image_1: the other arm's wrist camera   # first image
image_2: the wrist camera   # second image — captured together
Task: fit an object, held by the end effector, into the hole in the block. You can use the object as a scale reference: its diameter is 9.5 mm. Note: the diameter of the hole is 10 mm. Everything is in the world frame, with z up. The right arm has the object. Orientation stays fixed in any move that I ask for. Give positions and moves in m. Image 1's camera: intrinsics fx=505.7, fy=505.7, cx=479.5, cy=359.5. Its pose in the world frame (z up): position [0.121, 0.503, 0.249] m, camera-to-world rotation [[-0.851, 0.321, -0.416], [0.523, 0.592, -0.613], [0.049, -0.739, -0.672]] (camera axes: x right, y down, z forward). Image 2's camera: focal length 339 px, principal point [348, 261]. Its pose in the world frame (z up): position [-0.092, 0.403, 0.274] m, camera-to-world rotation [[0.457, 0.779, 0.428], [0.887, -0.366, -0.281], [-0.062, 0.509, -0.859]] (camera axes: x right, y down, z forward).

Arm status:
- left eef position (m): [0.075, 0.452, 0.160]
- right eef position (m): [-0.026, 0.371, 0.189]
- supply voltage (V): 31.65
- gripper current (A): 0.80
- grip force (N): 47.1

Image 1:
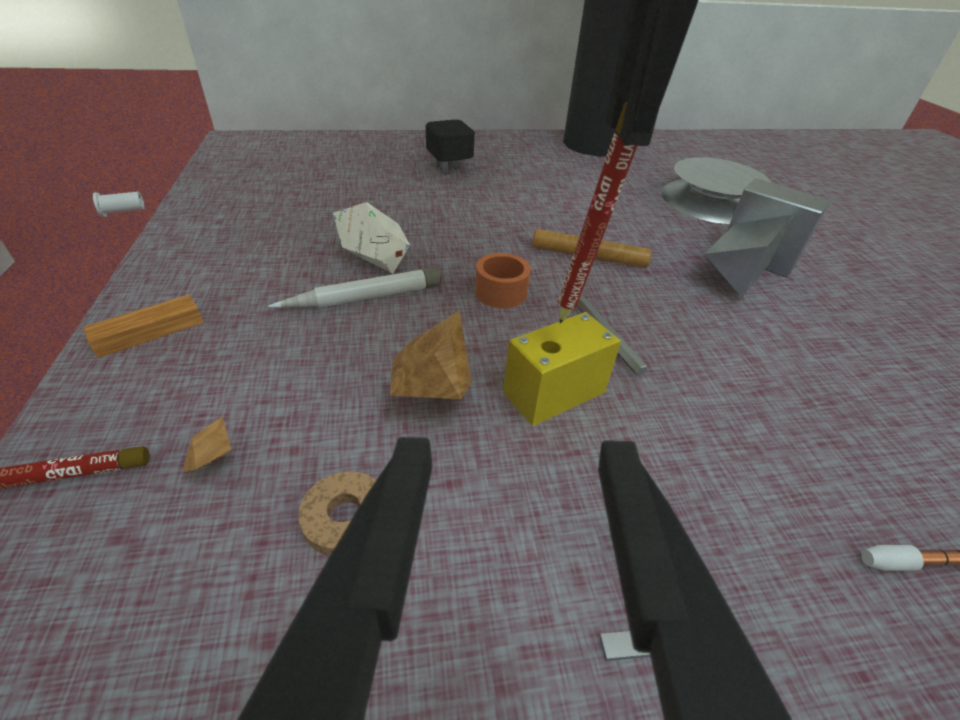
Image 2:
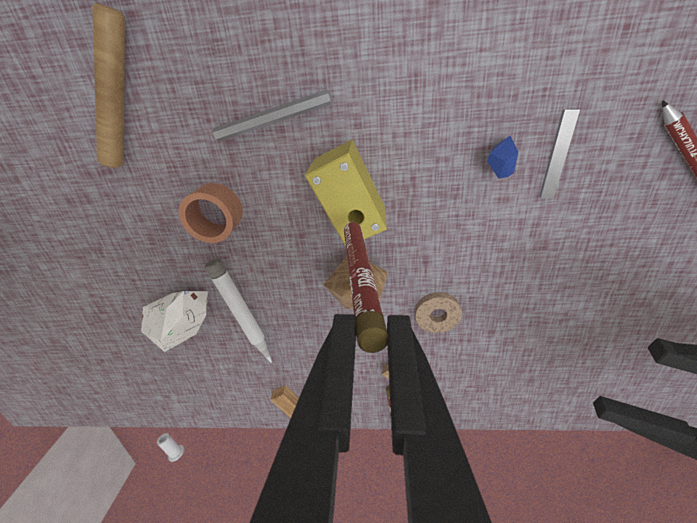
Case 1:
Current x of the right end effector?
-0.026 m
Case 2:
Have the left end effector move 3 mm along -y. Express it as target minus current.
[0.000, -0.003, 0.000]
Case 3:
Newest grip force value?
47.1 N
